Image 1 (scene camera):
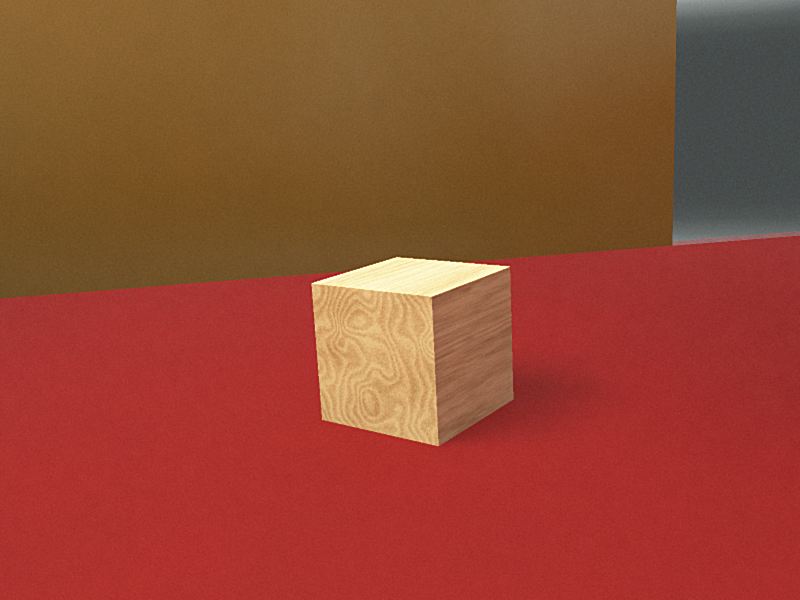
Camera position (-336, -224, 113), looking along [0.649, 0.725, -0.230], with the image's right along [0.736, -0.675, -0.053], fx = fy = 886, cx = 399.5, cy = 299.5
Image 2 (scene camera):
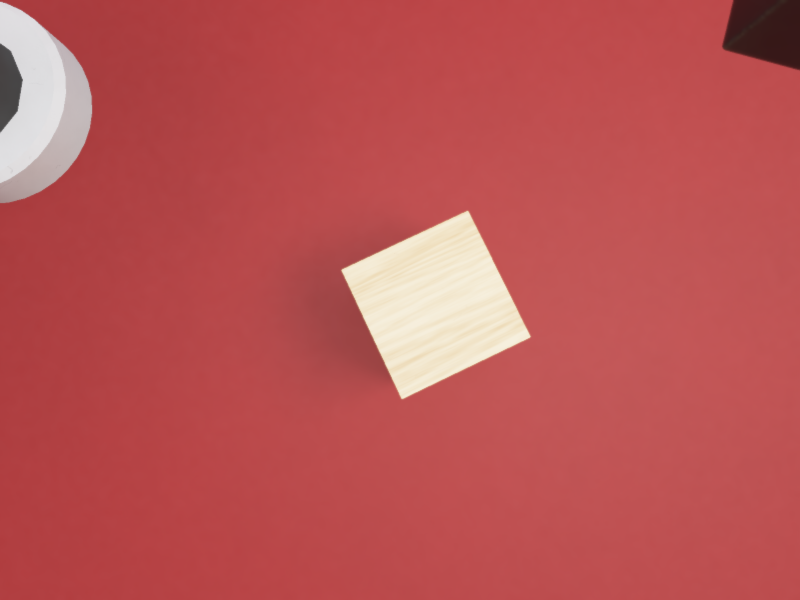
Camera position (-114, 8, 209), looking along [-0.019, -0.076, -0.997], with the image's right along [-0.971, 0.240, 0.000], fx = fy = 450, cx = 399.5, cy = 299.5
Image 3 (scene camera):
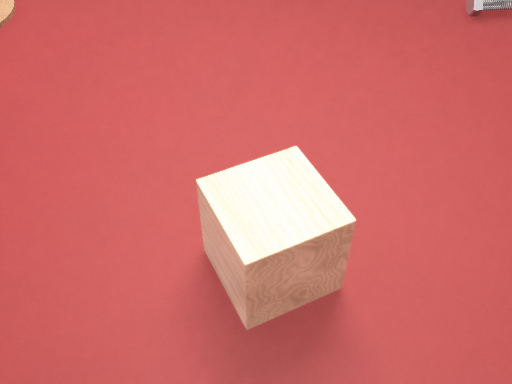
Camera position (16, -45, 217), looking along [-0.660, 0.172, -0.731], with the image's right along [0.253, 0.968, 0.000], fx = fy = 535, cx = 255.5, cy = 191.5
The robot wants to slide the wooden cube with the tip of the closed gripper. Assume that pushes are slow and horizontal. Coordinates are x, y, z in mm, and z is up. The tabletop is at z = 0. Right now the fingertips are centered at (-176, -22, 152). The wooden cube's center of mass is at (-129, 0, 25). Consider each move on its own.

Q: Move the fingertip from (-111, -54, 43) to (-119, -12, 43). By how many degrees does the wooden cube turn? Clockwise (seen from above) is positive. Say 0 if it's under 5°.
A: -20

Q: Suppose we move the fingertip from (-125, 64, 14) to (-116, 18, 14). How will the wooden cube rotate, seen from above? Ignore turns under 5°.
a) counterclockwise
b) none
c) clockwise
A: c

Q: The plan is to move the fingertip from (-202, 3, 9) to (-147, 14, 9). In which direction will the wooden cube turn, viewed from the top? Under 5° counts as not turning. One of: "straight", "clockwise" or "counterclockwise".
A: clockwise

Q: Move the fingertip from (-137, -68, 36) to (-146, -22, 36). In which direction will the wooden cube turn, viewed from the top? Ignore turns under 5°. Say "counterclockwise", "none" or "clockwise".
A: clockwise

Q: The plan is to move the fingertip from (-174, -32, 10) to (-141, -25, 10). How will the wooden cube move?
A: It slides, and turns counterclockwise by about 30° (seen from above).

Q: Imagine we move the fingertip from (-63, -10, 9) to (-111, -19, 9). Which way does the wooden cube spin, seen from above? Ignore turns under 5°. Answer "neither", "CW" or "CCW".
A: CW
